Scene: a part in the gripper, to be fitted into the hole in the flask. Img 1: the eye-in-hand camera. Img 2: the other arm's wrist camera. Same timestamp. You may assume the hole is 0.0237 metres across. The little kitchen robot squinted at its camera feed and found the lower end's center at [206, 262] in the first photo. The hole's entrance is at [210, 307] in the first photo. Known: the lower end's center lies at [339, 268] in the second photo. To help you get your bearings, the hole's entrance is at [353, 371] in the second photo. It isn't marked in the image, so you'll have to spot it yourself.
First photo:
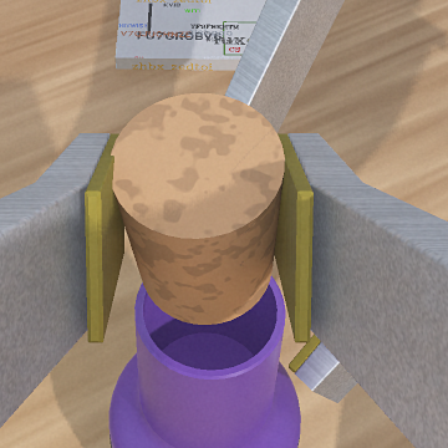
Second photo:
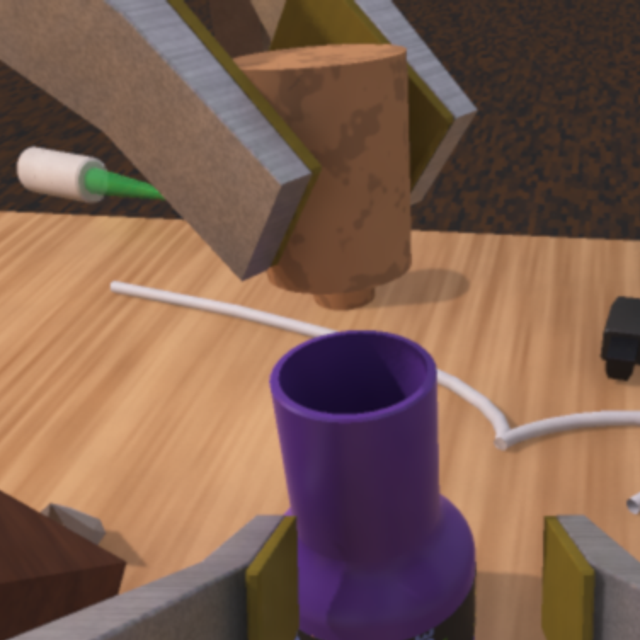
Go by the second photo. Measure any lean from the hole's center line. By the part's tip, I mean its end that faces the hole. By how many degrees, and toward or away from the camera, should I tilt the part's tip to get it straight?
7.2 degrees, away from the camera.
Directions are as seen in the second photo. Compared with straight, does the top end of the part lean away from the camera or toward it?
away
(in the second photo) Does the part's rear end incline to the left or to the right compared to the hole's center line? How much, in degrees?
left, 1.2°
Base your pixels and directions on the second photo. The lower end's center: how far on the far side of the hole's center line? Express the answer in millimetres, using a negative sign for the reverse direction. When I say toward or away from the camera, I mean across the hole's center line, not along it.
2.2
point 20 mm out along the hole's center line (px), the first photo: [213, 240]
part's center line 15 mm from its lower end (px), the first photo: [201, 213]
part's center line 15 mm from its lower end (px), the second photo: [327, 163]
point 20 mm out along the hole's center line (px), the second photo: [342, 253]
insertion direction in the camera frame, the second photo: [0.03, 0.78, 0.63]
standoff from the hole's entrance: 16.8 mm
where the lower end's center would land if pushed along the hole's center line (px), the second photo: [349, 363]
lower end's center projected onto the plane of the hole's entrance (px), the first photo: [204, 317]
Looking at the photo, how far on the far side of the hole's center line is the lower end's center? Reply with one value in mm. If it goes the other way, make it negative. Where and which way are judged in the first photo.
-2.1
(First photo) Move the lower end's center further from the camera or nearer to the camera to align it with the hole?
further
